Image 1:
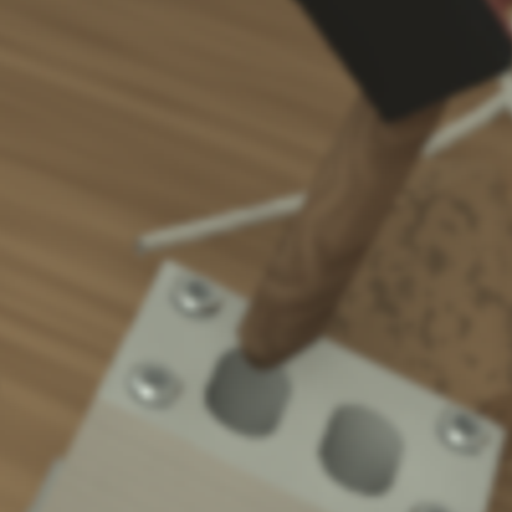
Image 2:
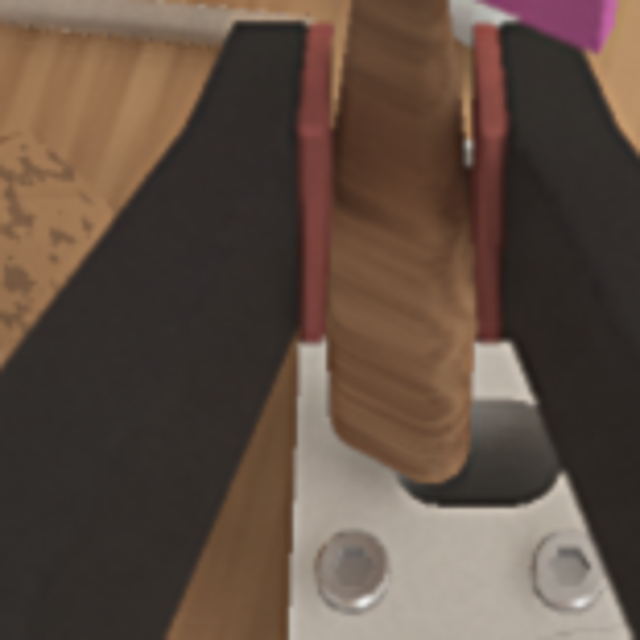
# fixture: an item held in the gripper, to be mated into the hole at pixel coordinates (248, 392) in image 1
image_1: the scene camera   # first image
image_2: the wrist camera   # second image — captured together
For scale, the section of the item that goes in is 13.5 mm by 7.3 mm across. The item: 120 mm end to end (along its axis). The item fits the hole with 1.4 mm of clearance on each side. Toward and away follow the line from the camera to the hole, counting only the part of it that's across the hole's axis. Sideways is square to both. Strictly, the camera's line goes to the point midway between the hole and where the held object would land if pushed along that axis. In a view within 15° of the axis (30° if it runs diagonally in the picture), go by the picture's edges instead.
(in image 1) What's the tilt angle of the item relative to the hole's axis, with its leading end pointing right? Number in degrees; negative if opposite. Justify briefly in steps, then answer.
Leading end at (267, 354)
30 mm back along its center line: (362, 177)
If it were straight, that would be at (362, 177)
The difference has a component of 0.0 px left
At about 8.49 px/mm, that's 0.0 / 8.49 = 0.0 mm
Its rear end leans asin(0.0 / 30) = 0° that way
=> 0

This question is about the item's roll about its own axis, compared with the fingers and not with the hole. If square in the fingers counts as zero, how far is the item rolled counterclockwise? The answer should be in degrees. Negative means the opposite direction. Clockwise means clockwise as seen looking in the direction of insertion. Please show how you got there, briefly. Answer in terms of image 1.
Across its leading end, its midline runs from (255, 343) to (279, 366)
Square in the fingers, that would run from (251, 346) to (282, 362)
So it's rolled about 27° clockwise
=> -27

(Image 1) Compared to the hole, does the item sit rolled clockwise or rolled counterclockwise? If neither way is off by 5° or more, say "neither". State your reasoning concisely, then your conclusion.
Across its leading end, its midline runs from (255, 343) to (279, 366)
Matched to the hole, that would run from (251, 346) to (282, 362)
So it's rolled about 27° clockwise
=> Clockwise

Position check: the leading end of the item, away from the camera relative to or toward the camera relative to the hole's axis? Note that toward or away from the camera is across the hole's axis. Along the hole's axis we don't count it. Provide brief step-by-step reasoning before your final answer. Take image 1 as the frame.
Image 1: leading end at (267, 354), hole at (248, 392)
Image 2: leading end at (398, 445), hole at (476, 452)
Let g be the gap along the axis, d the offset away from image 1's camera, and s the offset to the right in image 1
s ≈ -0.2 mm
In image 1 it looks 5.2 mm out along the axis: 0.78 g + 0.62 d = 5.2
In image 2 it looks -7.2 mm across the axis (right is positive): -1.0 d - 0.02 s = -7.2
Solving: g = 0.9 mm, d = 7.2 mm
=> Away
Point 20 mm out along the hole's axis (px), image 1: (311, 275)
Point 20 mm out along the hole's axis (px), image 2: (483, 357)
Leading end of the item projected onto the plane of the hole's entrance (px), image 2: (398, 449)
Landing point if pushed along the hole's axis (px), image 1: (264, 359)
